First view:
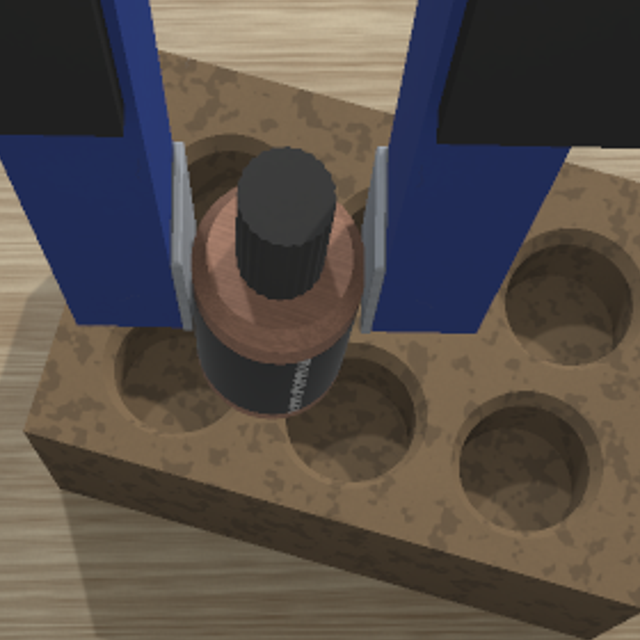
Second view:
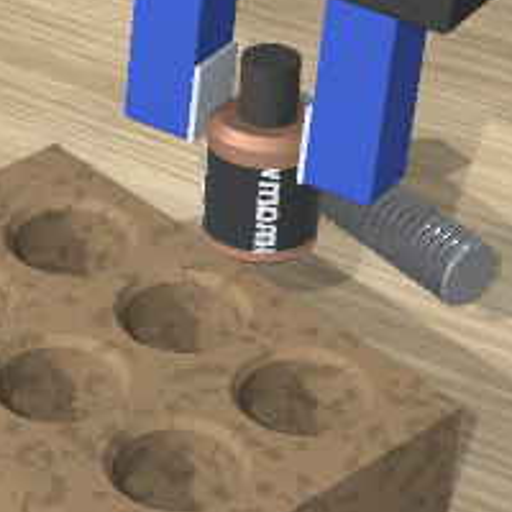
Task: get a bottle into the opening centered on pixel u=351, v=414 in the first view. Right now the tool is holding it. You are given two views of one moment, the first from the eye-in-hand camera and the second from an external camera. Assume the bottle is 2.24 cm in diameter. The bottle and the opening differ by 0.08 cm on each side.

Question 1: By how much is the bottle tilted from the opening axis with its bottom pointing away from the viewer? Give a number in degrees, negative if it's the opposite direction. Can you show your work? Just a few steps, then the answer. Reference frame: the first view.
If it were straight, the bottle would be seen about 29° from end-on
It's seen about 24° from end-on
Its back end leans 29 - 24 = 5° toward the viewer, so its bottom points away from the viewer
Answer: 5

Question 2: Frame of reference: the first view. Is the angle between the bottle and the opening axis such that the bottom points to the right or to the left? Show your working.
Bottom at (269, 352)
30 mm back along its center line: (281, 243)
If it were straight, that would be at (269, 221)
The difference has a component of 14.2 px to the right
At about 8.23 px/mm, that's 14.2 / 8.23 = 1.7 mm
Its back end leans asin(1.7 / 30) = 3° that way, so its bottom points to the left
Answer: left

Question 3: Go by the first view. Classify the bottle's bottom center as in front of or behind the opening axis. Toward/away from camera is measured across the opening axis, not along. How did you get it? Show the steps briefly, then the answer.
The first view: bottom at (269, 352), opening at (351, 414)
The second view: bottom at (258, 241), opening at (183, 310)
Let g be the gap along the axis, d the offset away from the first view's camera, and s the offset to the right in the first view
s ≈ -14.8 mm
In the first view it looks 6.5 mm out along the axis: 0.44 g + 0.89 d + 0.09 s = 6.5
In the second view it looks 14.0 mm out along the axis: 0.8 g - 0.5 d + 0.34 s = 14.0
Solving: g = 22.4 mm, d = -2.3 mm
Answer: in front

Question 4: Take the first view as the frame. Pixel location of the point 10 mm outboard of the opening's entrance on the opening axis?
(357, 387)

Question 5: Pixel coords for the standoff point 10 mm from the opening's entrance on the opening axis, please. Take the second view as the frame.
(185, 269)

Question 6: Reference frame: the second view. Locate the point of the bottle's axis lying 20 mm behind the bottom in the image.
(265, 148)

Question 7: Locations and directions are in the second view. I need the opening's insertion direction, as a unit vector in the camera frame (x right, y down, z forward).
[-0.04, 0.78, 0.62]

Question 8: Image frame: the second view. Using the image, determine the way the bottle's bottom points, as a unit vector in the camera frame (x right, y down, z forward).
[-0.04, 0.84, 0.54]

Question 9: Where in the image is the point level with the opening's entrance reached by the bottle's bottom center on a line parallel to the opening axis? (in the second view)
(251, 334)

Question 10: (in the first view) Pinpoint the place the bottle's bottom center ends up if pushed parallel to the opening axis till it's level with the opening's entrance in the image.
(269, 417)
